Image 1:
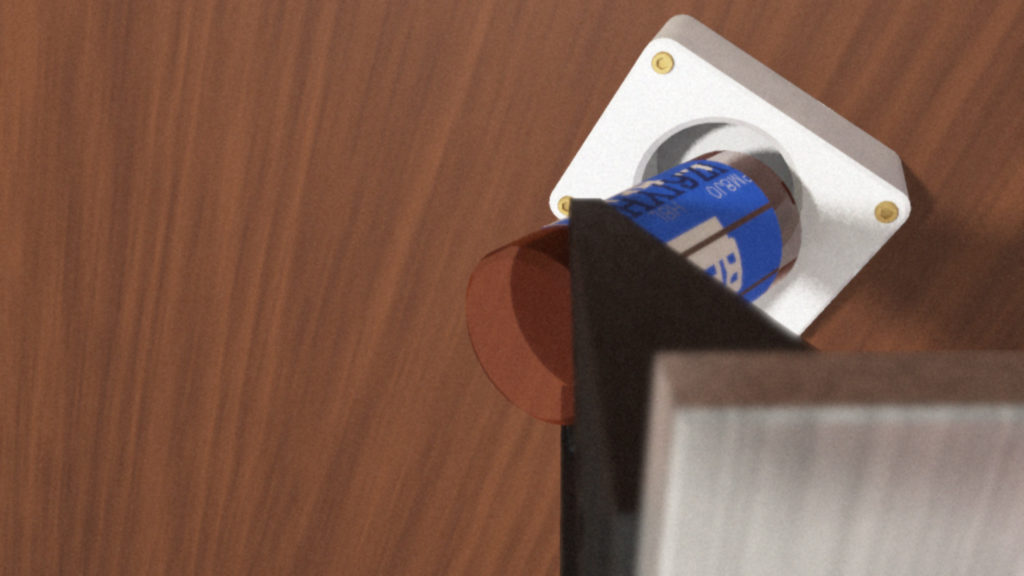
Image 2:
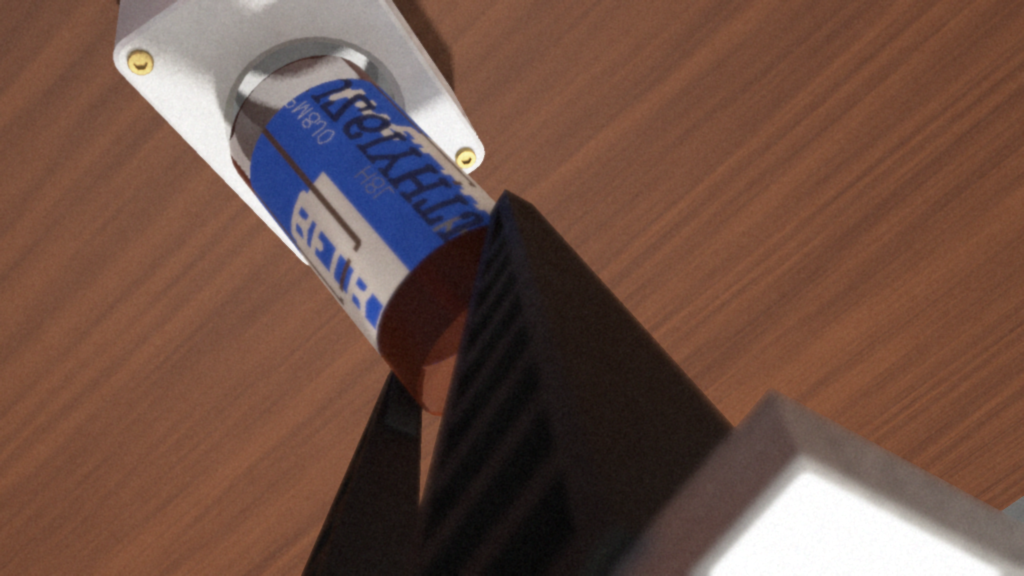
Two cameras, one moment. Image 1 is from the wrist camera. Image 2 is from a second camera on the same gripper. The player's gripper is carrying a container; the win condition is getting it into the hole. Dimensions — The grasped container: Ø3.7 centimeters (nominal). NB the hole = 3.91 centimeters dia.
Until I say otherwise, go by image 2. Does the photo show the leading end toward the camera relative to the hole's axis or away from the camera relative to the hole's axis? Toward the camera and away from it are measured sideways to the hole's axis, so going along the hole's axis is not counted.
Toward

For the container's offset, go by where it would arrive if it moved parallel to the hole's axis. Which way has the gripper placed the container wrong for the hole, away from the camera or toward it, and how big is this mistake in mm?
Toward the camera, 5 mm.

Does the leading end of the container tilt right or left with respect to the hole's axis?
Left

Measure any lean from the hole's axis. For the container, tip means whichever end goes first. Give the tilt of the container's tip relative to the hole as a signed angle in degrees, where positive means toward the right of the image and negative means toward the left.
-20°

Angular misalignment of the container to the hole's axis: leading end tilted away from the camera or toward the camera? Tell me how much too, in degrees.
15° toward

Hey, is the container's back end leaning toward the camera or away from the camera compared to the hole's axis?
Away

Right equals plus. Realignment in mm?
4 mm
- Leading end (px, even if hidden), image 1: (734,221)
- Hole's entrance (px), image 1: (714,198)
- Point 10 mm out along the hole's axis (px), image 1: (710,212)
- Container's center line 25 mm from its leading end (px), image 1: (680,253)
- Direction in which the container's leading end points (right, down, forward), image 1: [0.67, -0.34, 0.66]
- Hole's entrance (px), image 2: (317,123)
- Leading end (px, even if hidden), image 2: (301,122)
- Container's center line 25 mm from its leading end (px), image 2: (358,186)
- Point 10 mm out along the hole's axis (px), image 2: (322,142)
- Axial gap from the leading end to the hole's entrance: 9 mm
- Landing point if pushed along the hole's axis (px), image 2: (297,106)
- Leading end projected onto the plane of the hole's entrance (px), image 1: (737,209)

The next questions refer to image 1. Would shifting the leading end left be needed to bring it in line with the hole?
Yes

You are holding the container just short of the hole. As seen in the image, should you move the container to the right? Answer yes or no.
No
